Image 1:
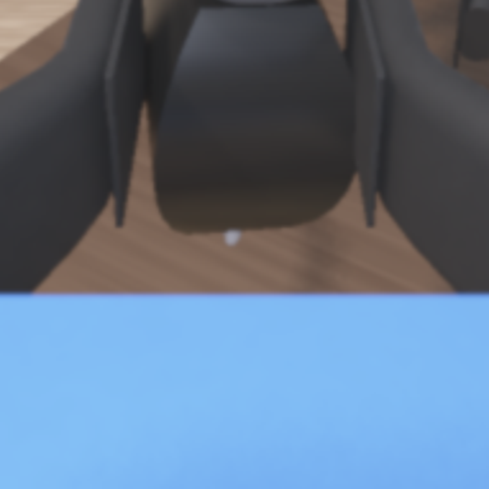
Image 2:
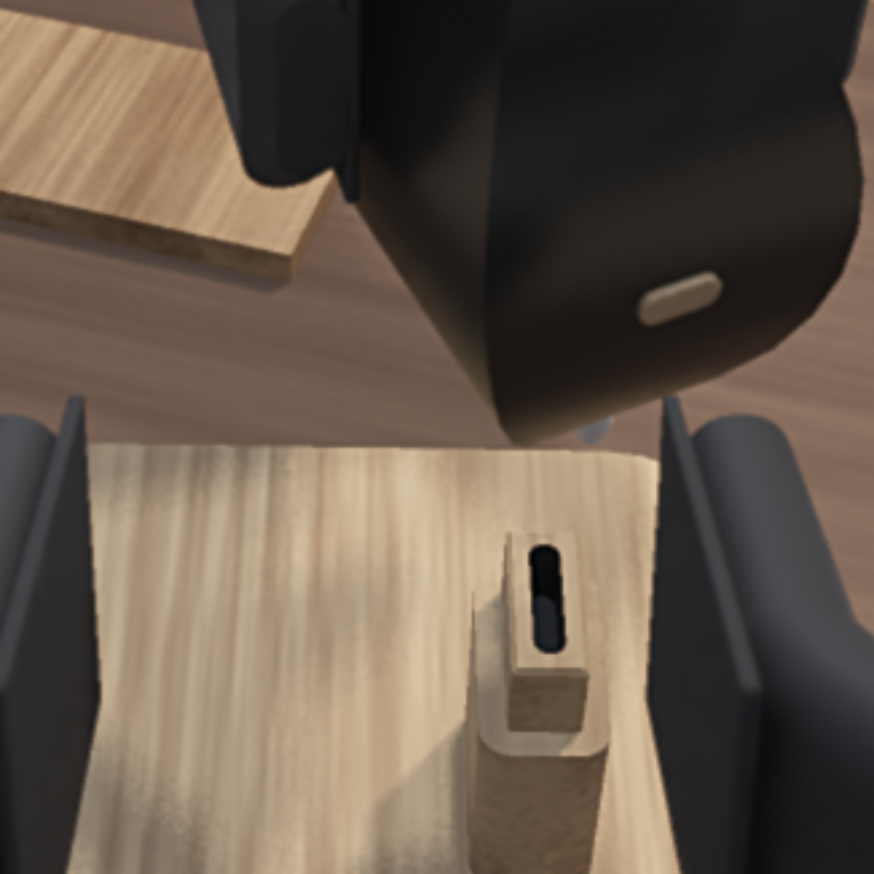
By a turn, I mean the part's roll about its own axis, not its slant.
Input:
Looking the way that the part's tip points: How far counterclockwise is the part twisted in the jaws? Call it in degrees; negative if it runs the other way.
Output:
9
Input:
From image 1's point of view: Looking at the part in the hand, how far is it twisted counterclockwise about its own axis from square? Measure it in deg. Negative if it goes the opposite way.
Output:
9
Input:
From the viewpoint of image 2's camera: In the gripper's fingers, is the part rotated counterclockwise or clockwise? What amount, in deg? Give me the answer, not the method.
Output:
Counterclockwise, 9°
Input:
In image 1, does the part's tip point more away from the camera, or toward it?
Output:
Away
